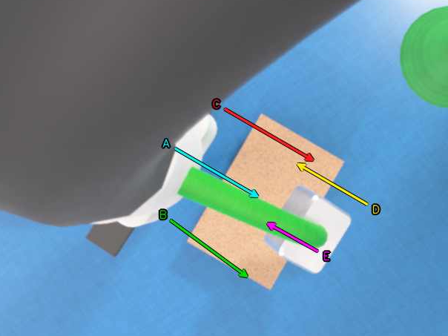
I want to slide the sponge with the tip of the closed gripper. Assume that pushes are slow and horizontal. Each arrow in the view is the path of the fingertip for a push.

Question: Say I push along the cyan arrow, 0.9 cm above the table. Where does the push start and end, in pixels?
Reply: From (175, 148) to (257, 196)

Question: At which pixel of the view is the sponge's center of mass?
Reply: (266, 200)

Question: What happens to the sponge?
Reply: It slides along with almost no turn.
